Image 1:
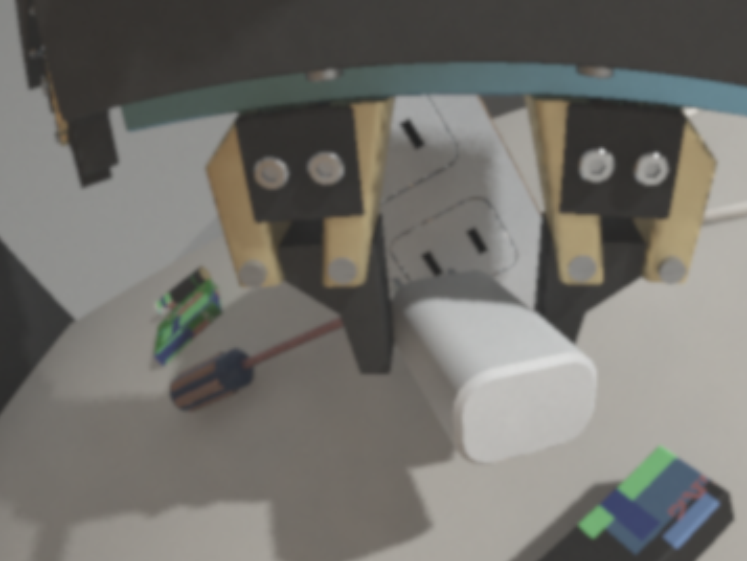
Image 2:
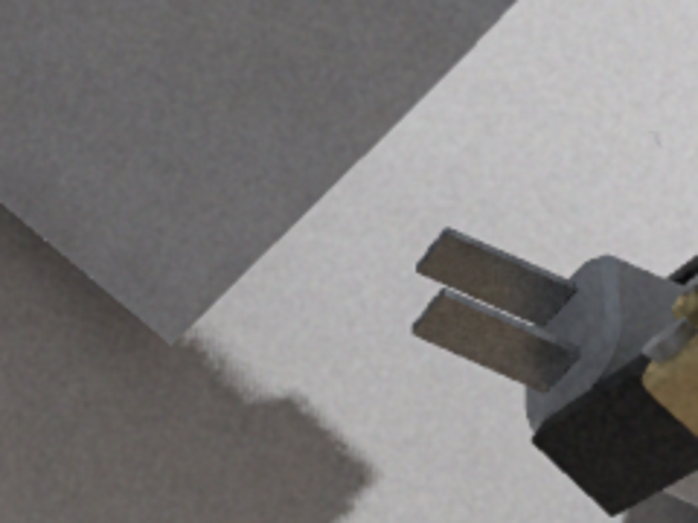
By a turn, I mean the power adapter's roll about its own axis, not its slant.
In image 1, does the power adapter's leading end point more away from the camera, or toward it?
away

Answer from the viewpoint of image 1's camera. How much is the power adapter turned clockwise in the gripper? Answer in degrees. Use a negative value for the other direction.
-2

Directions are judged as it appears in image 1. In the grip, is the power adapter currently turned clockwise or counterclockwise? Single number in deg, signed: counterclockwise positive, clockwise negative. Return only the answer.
+2
